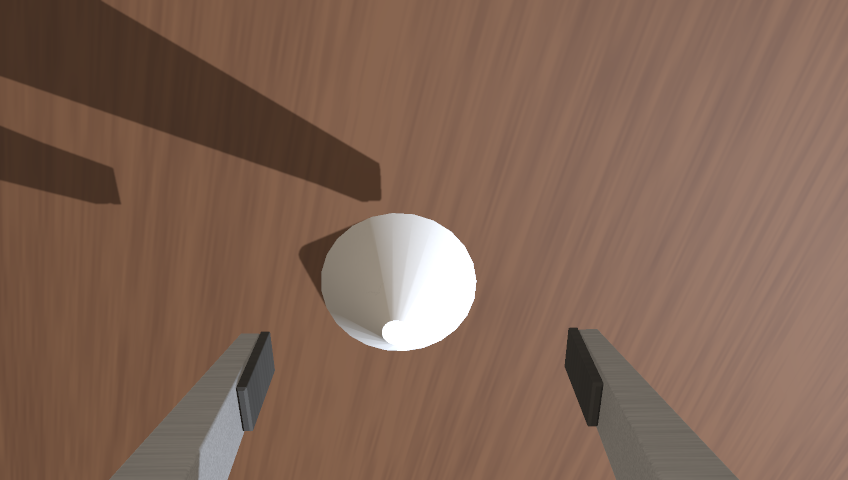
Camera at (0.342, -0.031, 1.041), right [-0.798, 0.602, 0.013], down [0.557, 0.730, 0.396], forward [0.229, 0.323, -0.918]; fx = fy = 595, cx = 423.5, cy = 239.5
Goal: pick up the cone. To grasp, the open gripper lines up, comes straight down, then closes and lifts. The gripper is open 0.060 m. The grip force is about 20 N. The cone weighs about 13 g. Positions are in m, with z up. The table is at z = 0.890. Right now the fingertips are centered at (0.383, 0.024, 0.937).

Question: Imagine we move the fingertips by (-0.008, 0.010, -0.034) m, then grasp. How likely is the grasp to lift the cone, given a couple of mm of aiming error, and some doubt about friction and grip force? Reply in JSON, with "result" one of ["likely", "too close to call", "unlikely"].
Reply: {"result": "too close to call"}
